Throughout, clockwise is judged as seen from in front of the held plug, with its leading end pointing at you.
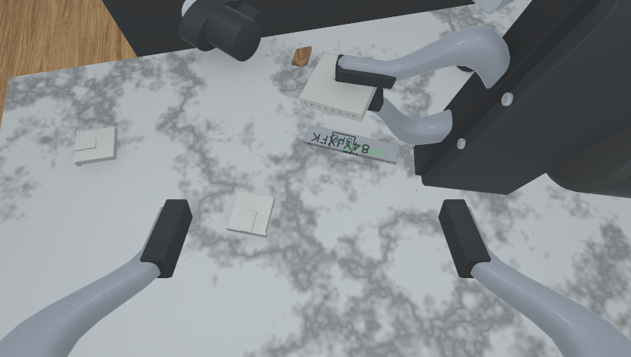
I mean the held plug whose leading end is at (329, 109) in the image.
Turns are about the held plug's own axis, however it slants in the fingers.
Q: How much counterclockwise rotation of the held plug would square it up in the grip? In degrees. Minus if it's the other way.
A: -14

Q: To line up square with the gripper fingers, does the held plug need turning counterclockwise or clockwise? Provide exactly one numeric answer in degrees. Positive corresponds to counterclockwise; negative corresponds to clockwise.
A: -14
